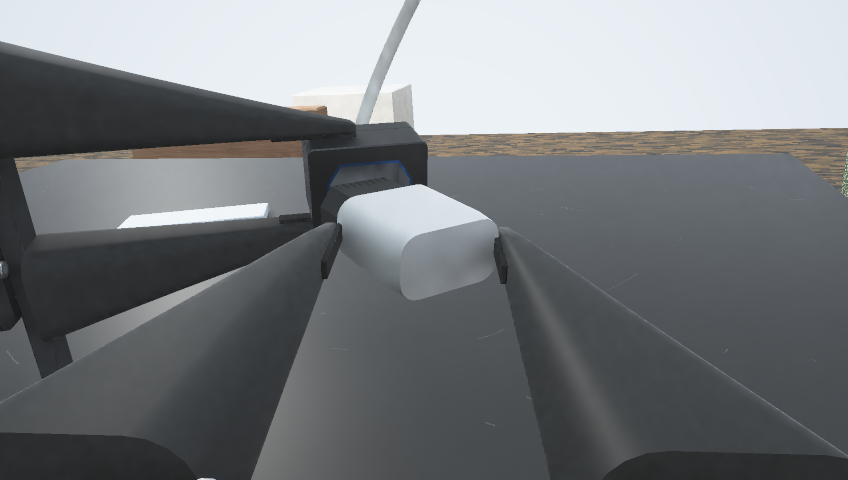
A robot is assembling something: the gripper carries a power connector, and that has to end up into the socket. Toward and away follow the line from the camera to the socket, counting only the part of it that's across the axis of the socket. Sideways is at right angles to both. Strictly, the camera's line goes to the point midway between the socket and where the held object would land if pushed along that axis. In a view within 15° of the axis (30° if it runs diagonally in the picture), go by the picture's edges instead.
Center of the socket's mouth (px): (370, 186)
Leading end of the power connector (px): (358, 203)
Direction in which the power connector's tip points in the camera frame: [-0.55, -0.33, 0.77]
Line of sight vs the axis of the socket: 23°
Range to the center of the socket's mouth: 18.9 cm
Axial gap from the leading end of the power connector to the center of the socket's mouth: 12 mm
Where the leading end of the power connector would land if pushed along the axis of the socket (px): (352, 188)
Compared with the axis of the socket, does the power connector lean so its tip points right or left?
Left
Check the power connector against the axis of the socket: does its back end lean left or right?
Right
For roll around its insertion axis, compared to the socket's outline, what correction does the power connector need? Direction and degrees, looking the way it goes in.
Counterclockwise 2°
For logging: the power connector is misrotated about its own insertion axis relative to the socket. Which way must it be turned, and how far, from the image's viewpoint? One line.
counterclockwise 2 degrees
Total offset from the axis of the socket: 5 mm
